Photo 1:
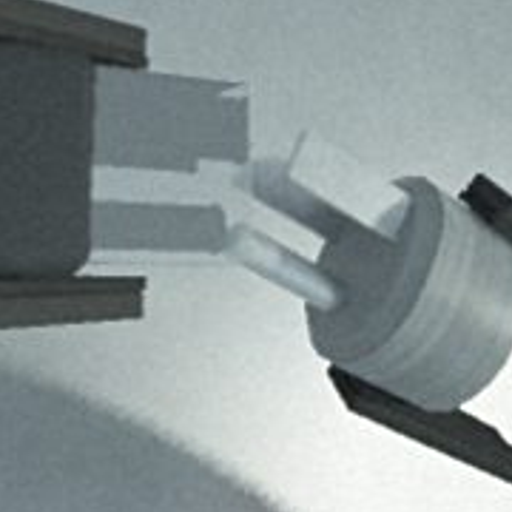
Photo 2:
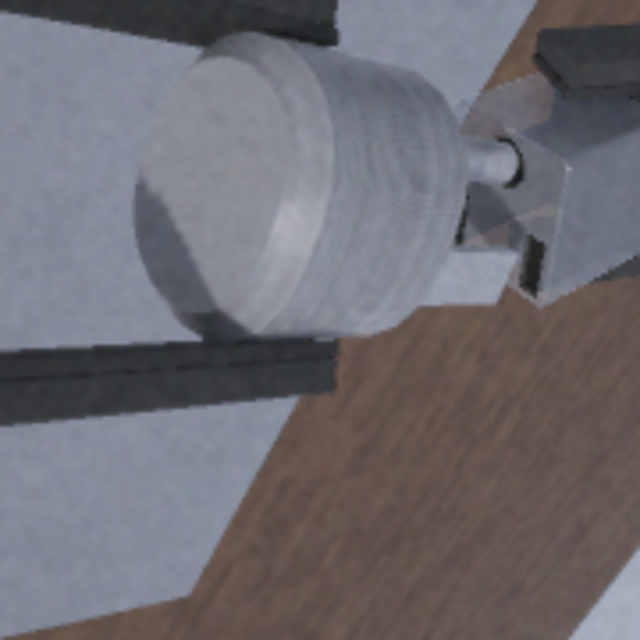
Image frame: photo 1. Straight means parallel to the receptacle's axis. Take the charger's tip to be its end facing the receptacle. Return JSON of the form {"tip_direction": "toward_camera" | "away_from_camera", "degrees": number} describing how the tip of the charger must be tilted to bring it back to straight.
{"tip_direction": "toward_camera", "degrees": 3}

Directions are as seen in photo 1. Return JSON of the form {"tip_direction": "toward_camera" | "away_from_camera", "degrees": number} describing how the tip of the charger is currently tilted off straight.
{"tip_direction": "away_from_camera", "degrees": 3}

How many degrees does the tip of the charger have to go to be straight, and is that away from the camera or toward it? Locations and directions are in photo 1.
3°, toward the camera

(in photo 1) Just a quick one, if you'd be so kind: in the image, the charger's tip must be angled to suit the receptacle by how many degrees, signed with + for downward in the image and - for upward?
+25°

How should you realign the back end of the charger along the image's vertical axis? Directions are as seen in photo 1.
Tilt it up

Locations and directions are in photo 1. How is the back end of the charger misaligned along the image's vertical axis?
Tilted down

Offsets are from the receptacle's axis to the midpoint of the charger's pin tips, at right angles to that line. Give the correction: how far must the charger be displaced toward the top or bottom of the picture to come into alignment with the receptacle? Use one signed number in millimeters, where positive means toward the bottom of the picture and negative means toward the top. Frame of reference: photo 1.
-1 mm

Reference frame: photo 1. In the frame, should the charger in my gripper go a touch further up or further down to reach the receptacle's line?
up

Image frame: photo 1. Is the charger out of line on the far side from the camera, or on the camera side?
On the camera side, 1 mm.

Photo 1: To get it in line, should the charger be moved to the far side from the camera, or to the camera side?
To the far side from the camera, 1 mm.

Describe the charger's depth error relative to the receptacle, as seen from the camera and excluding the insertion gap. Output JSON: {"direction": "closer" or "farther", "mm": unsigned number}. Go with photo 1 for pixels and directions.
{"direction": "closer", "mm": 1}
